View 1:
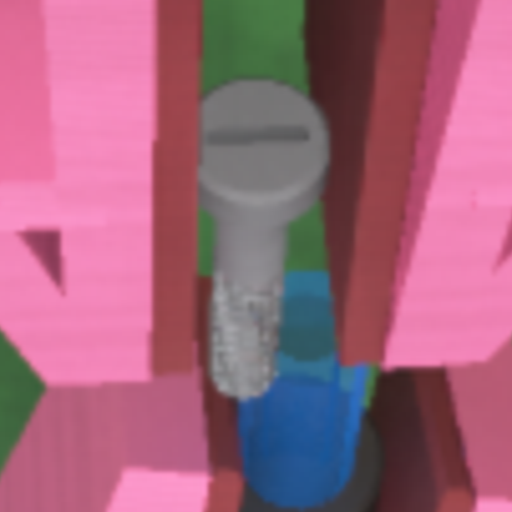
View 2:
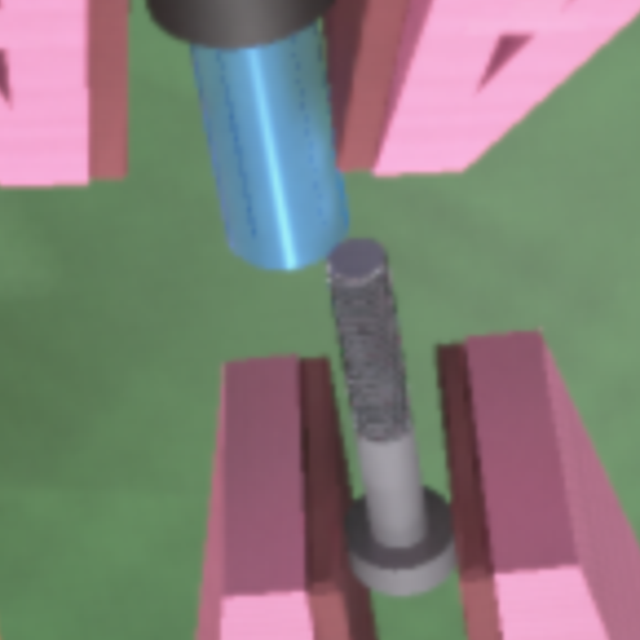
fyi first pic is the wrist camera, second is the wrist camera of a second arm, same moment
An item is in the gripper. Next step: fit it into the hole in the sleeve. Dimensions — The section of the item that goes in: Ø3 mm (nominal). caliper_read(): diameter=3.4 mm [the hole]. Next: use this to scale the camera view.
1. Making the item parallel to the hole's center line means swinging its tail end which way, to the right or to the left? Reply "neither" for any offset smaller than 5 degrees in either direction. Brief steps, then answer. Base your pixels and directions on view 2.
Tip at [356, 257]
20 mm back along its center line: [403, 552]
If it were straight, that would be at [403, 552]
The difference has a component of 0.0 px to the left
At about 19.71 px/mm, that's 0.0 / 19.71 = 0.0 mm
Its tail end leans asin(0.0 / 20) = 0° that way
Answer: neither

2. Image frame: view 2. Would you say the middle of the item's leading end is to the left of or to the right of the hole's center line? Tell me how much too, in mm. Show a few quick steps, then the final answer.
Tip at [356, 257], hole at [287, 226]
Gap along the axis ≈ 0.5 mm
Pushed straight in, it lands at [355, 249]
Its miss has a component of 62.3 px to the right
Scale that way ≈ 21.42 px/mm
Offset = 62.3 / 21.42 = 2.9 mm
Answer: right, 2.9 mm

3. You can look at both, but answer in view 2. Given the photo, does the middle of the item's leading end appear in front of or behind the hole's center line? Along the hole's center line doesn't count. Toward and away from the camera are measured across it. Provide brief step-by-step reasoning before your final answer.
View 2: tip at [356, 257], hole at [287, 226]
View 1: tip at [242, 369], hole at [307, 327]
Let g be the gap along the axis, d the offset away from view 2's camera, and s the offset to the right in view 2
s ≈ 2.9 mm
In view 2 it looks 1.9 mm out along the axis: 0.76 g - 0.65 d + 0.01 s = 1.9
In view 1 it looks -2.1 mm out along the axis: 0.45 g + 0.89 d - 0.09 s = -2.1
Solving: g = 0.5 mm, d = -2.3 mm
Answer: in front
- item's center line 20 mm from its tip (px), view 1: [256, 136]
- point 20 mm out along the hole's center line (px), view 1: [331, 92]
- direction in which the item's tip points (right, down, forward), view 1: [0.01, 0.58, 0.81]
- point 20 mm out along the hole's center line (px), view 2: [340, 519]
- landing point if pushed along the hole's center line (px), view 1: [242, 373]

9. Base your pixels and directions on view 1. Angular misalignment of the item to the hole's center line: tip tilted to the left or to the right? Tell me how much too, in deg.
0 degrees
